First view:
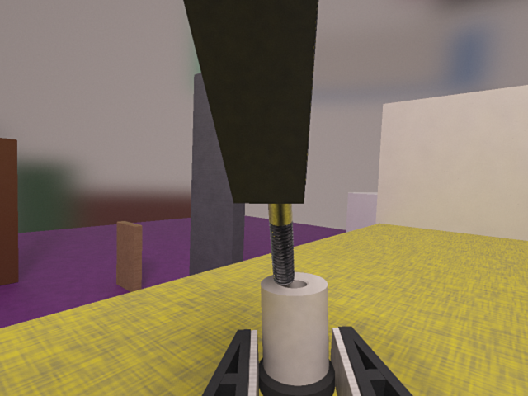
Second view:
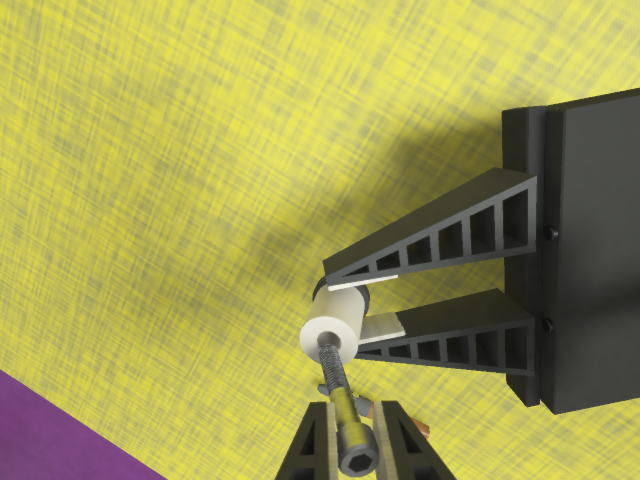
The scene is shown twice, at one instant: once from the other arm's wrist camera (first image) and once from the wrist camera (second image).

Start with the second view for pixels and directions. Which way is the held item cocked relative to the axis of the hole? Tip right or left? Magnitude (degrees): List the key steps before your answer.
Tip at (327, 351)
30 mm back along its center line: (352, 435)
If it were straight, that would be at (303, 436)
The difference has a component of 46.5 px right
At about 4.51 px/mm, that's 46.5 / 4.51 = 10.3 mm
Its tail end leans asin(10.3 / 30) = 20° that way, so its tip points left
=> Left, 20°
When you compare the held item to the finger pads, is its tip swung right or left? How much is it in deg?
Left, 9°
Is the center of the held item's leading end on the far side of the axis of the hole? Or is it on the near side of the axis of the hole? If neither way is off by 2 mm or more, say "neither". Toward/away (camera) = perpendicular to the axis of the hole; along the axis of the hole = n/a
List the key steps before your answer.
The second view: tip at (327, 351), hole at (328, 342)
The first view: tip at (283, 278), hole at (293, 282)
Let g be the gap along the axis, d the offset away from the second view's camera, and s the offset to the right in the second view
s ≈ 0.7 mm
In the second view it looks 2.7 mm out along the axis: 0.62 g + 0.79 d = 2.7
In the first view it looks 1.1 mm out along the axis: 0.94 g + 0.11 d - 0.32 s = 1.1
Solving: g = 1.1 mm, d = 2.5 mm
=> Far side
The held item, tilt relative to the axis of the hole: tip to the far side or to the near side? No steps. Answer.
Far side
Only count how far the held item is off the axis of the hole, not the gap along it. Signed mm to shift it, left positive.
0.7 mm
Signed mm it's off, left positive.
-0.7 mm
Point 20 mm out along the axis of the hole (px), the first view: (291, 209)
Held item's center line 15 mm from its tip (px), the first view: (281, 231)
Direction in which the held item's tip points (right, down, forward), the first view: [0.07, 0.91, 0.41]
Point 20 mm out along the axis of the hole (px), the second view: (313, 390)
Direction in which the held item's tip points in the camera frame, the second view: [-0.16, -0.33, 0.93]
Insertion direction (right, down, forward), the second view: [0.20, -0.35, 0.92]
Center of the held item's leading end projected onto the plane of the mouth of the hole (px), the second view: (328, 349)
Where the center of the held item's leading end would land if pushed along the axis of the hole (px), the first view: (284, 282)
